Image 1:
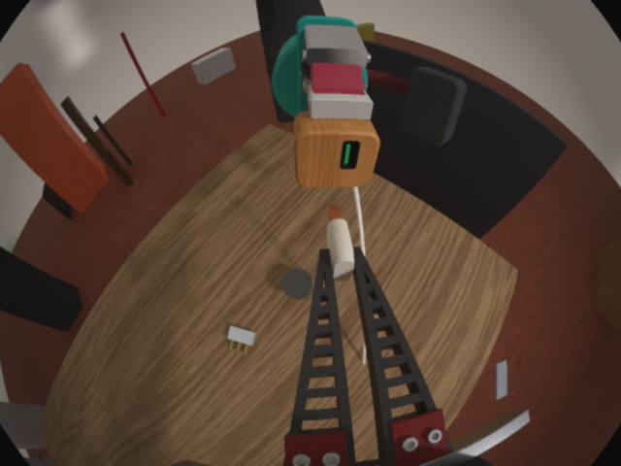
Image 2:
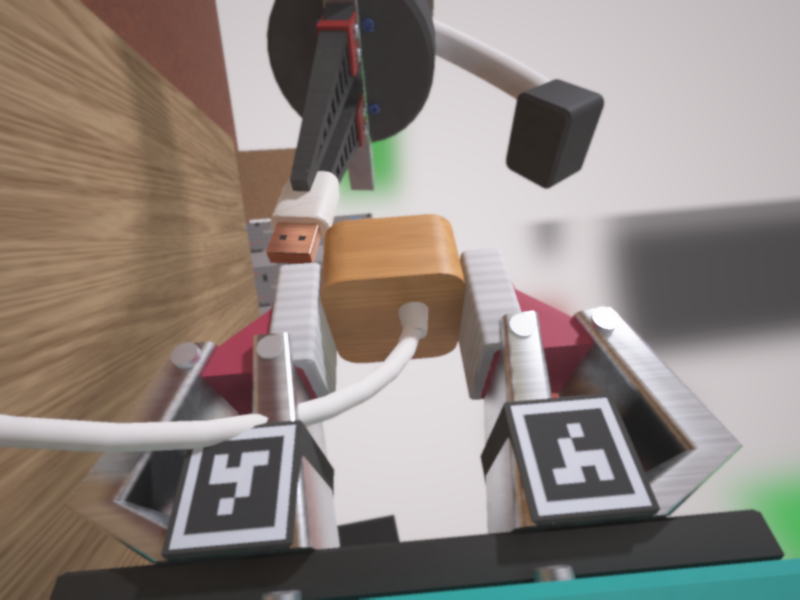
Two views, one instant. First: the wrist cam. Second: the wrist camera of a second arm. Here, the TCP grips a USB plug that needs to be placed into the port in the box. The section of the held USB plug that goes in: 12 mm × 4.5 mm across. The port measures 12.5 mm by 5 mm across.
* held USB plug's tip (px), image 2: x=289, y=258

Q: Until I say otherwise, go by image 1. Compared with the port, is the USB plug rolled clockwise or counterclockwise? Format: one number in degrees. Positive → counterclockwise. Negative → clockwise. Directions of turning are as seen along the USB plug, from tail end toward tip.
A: +1

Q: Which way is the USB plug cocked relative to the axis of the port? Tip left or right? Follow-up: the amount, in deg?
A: left, 3°

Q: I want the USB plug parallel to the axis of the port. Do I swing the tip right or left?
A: right
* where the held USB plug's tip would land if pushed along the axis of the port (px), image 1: x=331, y=205
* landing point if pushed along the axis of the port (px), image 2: x=287, y=273
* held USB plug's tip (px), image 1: x=332, y=213
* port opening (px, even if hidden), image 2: x=406, y=250

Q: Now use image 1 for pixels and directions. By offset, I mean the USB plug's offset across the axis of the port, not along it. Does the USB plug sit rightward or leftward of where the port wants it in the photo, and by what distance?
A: Leftward, 12.3 mm

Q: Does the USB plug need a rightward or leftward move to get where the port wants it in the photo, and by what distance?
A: Rightward, 12.3 mm

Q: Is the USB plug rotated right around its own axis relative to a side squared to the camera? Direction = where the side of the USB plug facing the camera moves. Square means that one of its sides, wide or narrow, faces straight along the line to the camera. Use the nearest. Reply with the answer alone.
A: yes
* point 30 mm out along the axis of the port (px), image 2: x=397, y=178
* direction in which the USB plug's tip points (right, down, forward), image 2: [-0.08, 0.80, -0.59]
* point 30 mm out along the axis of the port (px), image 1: x=365, y=213
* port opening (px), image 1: x=349, y=155
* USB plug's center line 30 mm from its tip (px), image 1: x=342, y=264
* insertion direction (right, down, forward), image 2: [0.07, 0.79, -0.61]
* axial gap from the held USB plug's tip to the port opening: 5.2 mm

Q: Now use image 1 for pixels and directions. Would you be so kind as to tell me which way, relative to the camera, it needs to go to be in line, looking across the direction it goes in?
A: Toward the camera

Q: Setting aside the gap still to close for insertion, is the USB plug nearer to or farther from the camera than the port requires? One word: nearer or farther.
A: farther

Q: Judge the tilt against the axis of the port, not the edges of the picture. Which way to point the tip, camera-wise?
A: Toward the camera.
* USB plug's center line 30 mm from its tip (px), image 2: x=313, y=188
